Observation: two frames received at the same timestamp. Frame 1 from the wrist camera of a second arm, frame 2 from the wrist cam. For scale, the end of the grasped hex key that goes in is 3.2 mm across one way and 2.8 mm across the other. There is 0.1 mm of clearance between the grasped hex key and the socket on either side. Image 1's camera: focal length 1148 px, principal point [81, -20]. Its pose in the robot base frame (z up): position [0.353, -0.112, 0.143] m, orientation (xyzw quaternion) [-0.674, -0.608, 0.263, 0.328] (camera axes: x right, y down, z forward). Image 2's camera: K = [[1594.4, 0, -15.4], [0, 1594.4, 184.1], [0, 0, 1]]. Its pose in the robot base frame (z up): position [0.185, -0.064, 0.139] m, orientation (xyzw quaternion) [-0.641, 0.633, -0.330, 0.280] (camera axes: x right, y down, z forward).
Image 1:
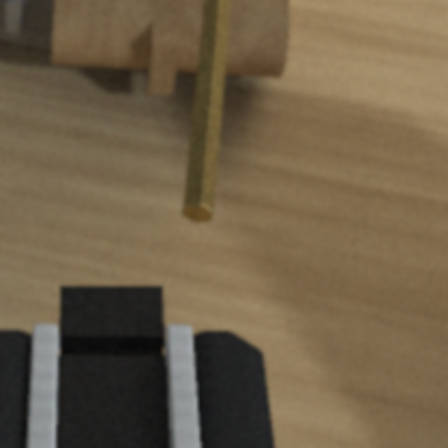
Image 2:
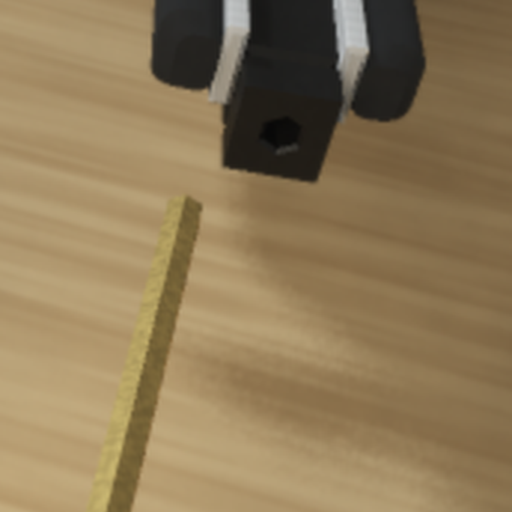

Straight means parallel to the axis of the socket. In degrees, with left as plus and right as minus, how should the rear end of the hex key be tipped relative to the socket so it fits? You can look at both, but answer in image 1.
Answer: +8°

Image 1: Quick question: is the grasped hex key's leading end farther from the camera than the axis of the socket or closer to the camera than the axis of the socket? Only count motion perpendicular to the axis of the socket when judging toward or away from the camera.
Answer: farther

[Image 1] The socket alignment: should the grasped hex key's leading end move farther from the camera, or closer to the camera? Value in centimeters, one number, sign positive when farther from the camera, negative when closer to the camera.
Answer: -0.1

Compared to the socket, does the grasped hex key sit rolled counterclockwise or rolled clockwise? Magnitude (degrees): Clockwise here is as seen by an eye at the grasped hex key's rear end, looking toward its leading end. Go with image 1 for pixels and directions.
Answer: 7° counterclockwise

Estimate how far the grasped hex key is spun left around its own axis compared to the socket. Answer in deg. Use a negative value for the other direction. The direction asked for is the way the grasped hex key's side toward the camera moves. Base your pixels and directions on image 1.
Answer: -7
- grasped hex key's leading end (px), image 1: [197, 214]
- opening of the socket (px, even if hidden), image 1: [111, 317]
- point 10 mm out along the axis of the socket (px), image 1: [110, 225]
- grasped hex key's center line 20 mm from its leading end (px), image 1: [210, 70]
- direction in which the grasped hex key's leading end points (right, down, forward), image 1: [-0.15, 0.63, -0.76]
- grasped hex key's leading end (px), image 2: [185, 208]
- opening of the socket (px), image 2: [281, 135]
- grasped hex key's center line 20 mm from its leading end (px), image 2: [143, 374]
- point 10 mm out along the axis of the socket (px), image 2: [285, 207]
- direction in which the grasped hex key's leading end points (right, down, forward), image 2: [0.25, -0.60, 0.76]
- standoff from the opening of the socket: 1.2 cm
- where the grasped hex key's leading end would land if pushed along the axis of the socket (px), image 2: [187, 124]
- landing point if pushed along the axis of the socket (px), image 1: [206, 320]

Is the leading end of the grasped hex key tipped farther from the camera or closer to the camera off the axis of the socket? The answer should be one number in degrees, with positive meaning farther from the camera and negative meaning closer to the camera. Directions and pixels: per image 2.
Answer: 1

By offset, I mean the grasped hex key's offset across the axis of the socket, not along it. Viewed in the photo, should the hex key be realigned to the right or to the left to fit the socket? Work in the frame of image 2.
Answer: Right
